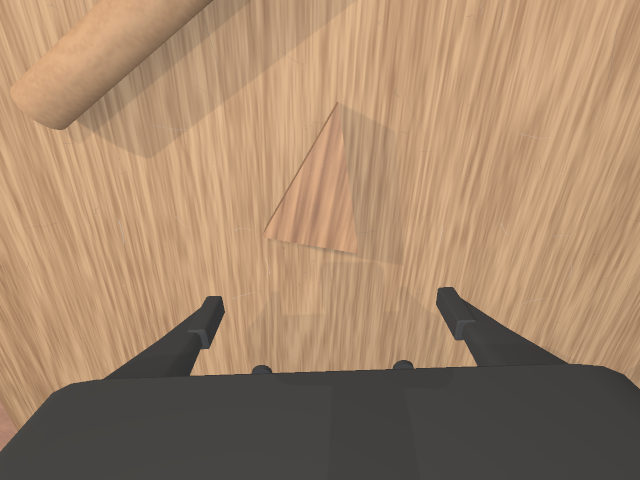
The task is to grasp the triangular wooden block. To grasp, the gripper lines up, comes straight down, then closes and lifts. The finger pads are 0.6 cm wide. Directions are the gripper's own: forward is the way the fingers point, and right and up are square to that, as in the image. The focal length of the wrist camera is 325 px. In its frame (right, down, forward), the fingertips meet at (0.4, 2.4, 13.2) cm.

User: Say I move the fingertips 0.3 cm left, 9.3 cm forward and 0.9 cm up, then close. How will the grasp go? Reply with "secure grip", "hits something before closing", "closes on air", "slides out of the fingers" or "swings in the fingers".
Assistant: secure grip

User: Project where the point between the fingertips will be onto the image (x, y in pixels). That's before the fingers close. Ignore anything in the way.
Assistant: (321, 205)

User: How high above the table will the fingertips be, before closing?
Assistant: 1.7 cm
